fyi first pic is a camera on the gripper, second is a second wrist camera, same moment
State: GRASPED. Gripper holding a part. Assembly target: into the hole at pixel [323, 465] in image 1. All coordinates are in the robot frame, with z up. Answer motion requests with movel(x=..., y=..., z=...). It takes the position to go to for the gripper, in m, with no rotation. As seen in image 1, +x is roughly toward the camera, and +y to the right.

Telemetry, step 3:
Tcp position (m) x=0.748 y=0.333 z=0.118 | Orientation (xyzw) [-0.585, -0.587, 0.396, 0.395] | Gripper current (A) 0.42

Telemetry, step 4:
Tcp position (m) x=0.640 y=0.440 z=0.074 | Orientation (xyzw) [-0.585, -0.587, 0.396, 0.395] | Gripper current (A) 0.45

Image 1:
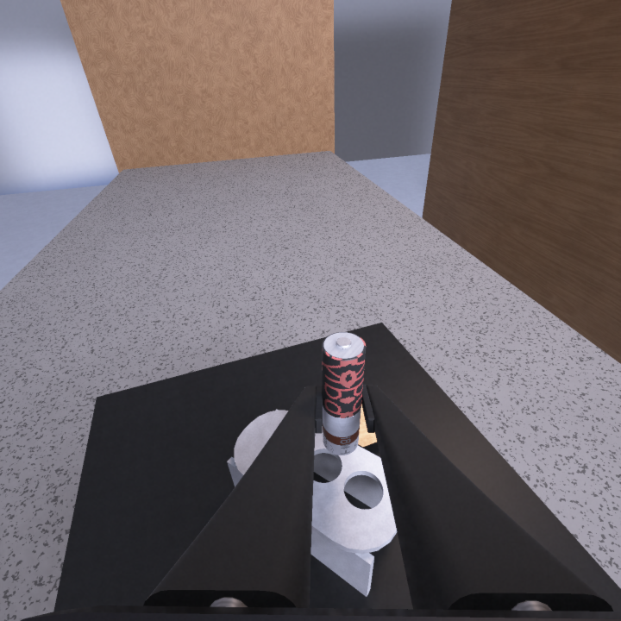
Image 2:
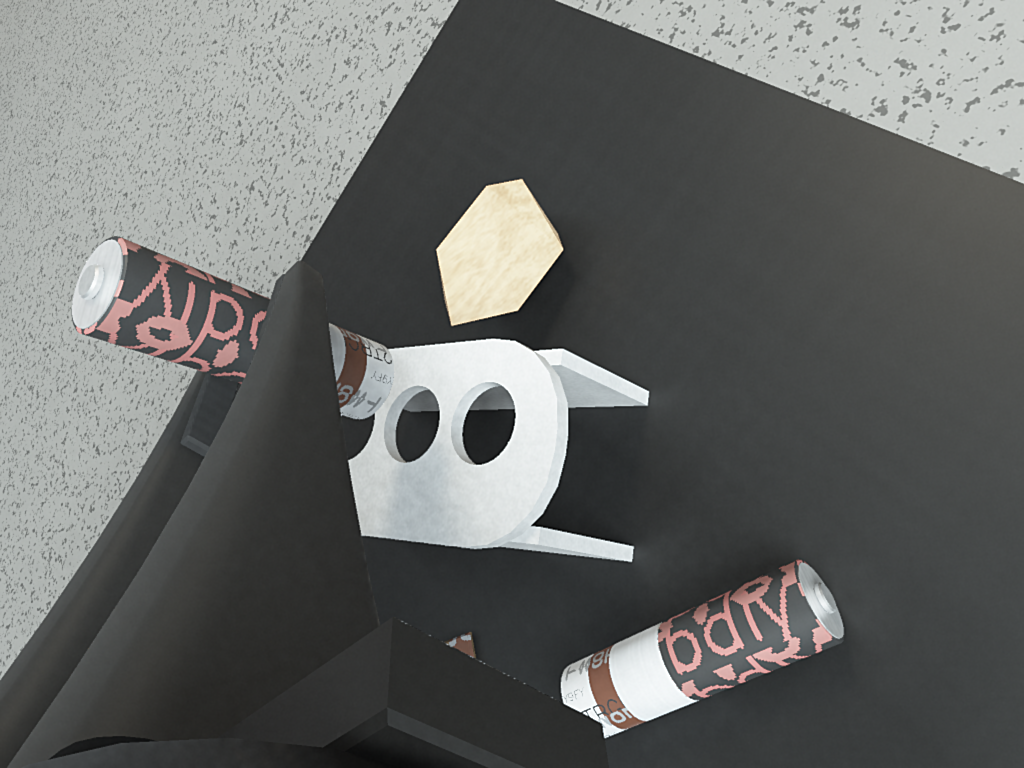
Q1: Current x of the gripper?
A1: 0.640 m

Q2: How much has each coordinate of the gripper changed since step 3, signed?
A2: x=-0.108 y=0.107 z=-0.044

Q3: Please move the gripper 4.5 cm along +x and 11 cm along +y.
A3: movel(x=0.685, y=0.550, z=0.074)
